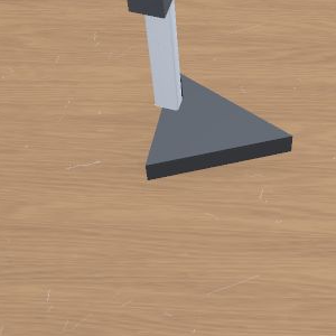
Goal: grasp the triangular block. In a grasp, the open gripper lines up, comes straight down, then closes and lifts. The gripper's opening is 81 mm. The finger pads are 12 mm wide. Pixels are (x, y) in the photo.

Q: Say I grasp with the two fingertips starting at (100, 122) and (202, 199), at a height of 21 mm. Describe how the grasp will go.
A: The fingers miss it, and close on air.
